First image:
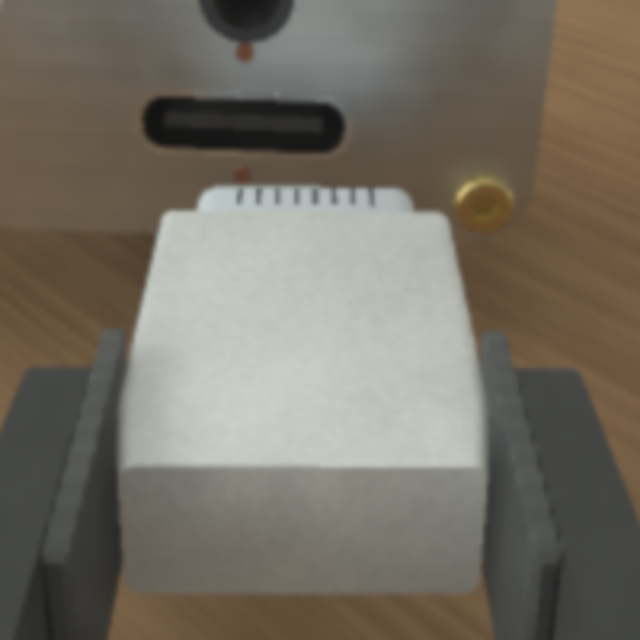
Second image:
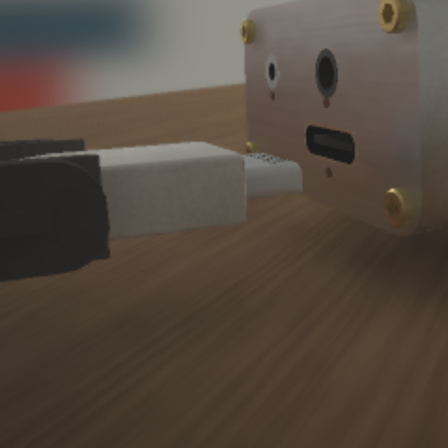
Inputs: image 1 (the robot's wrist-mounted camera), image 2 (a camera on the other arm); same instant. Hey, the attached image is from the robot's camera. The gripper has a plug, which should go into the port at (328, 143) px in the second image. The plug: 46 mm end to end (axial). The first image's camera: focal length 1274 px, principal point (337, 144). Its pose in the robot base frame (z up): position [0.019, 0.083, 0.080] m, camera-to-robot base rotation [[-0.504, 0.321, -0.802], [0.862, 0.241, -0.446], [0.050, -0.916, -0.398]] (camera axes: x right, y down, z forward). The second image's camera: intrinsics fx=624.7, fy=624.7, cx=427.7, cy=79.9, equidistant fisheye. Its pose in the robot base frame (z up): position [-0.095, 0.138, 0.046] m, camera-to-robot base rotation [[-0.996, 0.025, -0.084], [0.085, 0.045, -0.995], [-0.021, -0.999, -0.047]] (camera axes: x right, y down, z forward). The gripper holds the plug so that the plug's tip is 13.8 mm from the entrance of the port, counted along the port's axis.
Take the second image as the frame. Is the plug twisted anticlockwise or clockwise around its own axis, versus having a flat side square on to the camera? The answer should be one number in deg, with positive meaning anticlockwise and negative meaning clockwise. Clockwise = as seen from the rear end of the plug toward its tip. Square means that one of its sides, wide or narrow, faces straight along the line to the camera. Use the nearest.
-10
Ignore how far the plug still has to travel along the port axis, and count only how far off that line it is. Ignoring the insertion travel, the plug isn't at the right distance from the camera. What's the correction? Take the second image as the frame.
Move it farther from the camera.
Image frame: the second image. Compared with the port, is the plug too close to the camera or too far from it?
Too close
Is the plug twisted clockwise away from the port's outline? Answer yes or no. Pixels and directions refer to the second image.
No
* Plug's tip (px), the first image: (305, 211)
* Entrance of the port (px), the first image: (243, 125)
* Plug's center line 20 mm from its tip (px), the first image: (304, 319)
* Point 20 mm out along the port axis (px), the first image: (233, 209)
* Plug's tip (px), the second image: (279, 171)
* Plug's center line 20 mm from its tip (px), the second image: (172, 183)
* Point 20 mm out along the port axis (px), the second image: (234, 153)
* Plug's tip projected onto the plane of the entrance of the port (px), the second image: (345, 163)
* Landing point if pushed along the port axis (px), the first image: (306, 154)
